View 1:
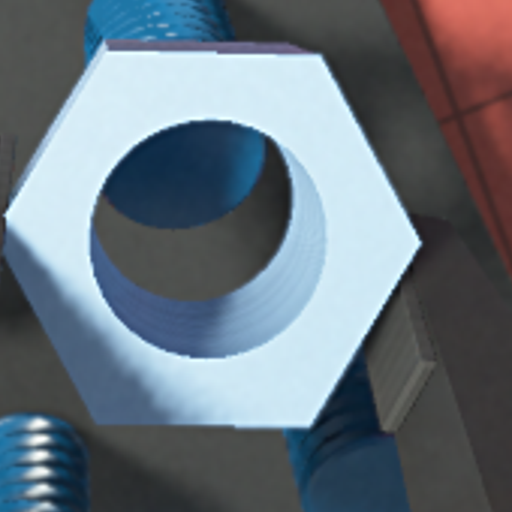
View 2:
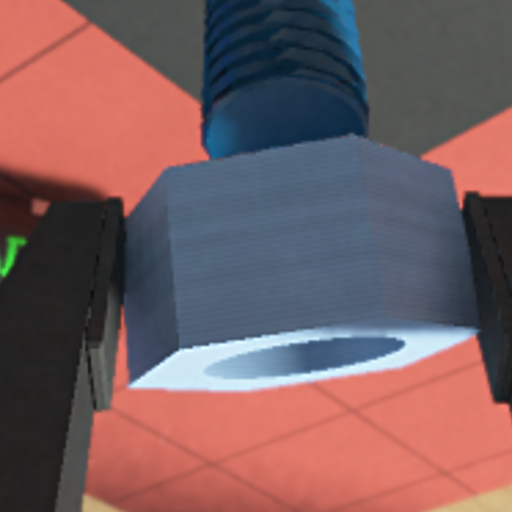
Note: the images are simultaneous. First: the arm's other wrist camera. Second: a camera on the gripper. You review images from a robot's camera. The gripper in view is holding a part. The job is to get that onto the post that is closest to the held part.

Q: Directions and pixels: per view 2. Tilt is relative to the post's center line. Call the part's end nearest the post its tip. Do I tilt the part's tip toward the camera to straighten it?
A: No.
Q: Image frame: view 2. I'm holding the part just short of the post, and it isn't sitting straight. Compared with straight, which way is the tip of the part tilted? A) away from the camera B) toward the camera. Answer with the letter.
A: B
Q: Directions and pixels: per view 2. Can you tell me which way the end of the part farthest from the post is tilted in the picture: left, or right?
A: Right
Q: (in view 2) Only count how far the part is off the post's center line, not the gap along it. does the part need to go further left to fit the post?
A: no
